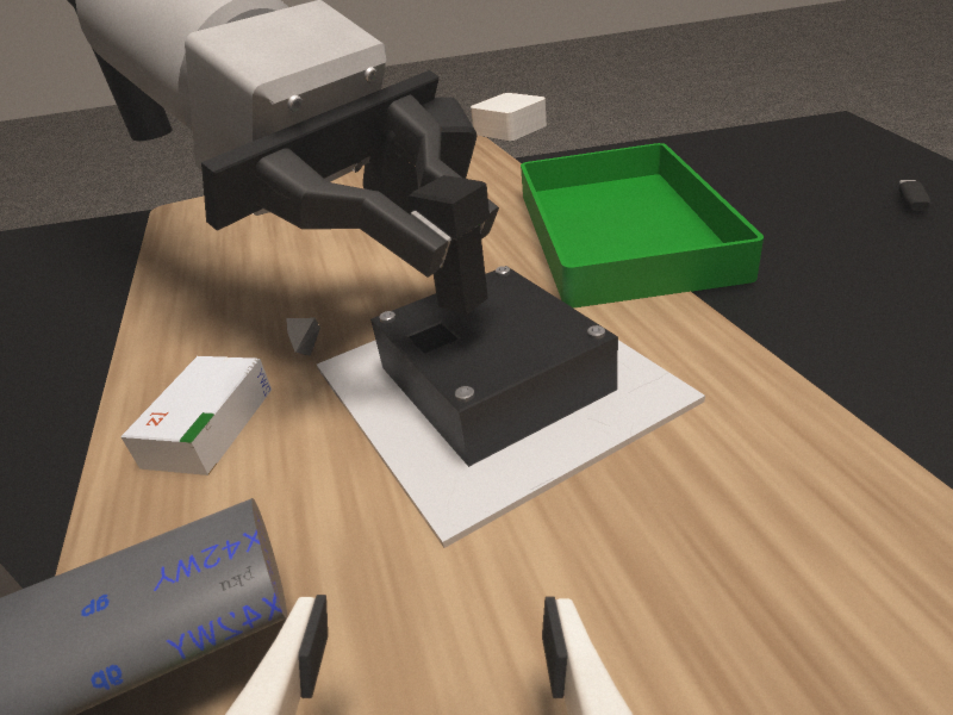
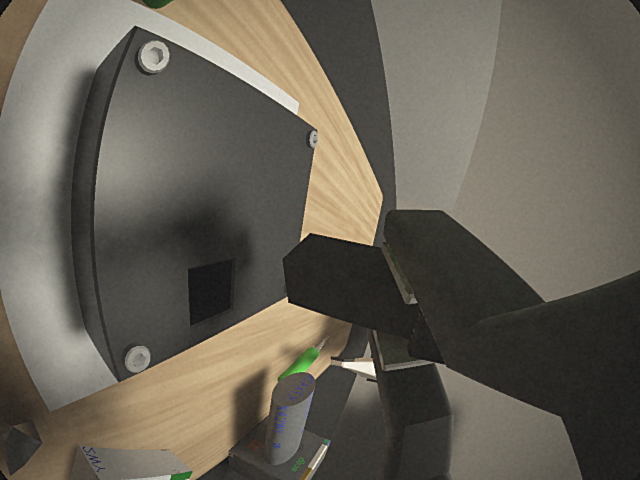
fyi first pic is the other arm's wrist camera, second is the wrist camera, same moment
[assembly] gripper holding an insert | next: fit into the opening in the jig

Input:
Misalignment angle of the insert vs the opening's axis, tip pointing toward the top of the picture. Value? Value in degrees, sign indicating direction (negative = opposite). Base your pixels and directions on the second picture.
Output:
-0.6
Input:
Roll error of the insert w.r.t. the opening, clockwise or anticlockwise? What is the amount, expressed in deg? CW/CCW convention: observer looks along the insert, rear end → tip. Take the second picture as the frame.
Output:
anticlockwise, 22.4 deg
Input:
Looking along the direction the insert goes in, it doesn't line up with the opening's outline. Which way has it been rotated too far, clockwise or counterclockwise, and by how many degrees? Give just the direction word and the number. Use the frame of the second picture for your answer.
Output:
counterclockwise 22.4
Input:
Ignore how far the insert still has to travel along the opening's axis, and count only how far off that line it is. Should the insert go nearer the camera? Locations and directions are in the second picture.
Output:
Yes
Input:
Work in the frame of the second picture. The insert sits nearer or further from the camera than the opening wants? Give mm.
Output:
Further, 7 mm.
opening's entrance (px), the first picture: (433, 336)
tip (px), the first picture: (463, 302)
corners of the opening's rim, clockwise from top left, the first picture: (407, 335), (440, 322), (458, 337), (424, 352)
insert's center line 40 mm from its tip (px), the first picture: (448, 195)
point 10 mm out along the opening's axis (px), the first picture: (428, 314)
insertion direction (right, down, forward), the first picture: [0.12, 0.81, 0.58]
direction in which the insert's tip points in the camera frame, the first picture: [0.11, 0.81, 0.58]
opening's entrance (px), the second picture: (213, 292)
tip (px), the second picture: (299, 267)
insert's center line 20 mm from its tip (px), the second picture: (380, 288)
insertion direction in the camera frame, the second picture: [-0.90, -0.21, 0.37]
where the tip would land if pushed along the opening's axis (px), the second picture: (246, 251)
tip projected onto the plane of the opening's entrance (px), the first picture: (469, 341)
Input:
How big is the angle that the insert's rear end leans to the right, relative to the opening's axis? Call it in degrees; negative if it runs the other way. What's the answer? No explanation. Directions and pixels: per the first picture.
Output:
0.7
